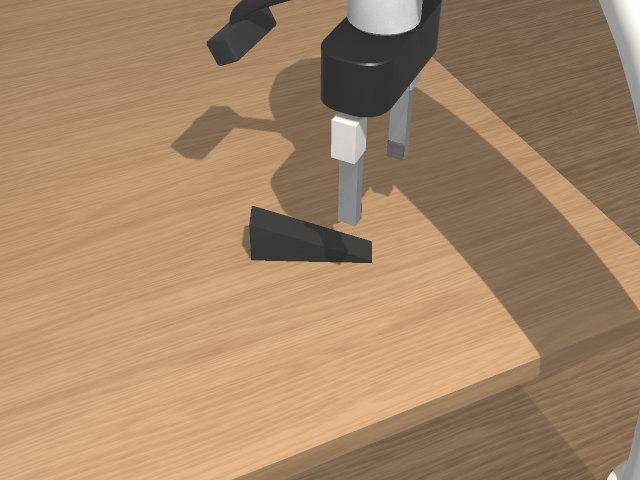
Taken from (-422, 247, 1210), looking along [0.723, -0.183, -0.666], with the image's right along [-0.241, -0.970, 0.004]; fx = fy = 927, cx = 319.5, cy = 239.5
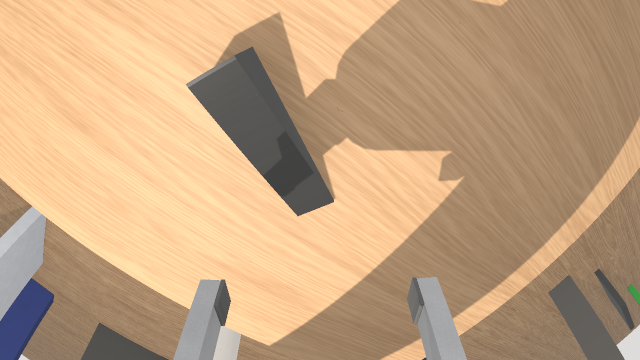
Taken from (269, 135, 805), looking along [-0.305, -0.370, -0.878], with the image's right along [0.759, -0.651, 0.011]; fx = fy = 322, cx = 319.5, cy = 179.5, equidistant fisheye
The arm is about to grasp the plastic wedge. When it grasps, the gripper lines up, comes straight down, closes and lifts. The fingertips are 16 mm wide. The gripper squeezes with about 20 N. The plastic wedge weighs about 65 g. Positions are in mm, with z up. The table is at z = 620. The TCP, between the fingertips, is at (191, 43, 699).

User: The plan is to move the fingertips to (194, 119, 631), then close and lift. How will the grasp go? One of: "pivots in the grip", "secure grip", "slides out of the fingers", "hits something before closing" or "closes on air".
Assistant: secure grip

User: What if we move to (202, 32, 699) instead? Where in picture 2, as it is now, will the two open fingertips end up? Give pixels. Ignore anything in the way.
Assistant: (258, 292) and (436, 287)

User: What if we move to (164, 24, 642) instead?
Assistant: (242, 260) and (372, 260)

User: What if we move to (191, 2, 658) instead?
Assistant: (289, 276) and (425, 272)
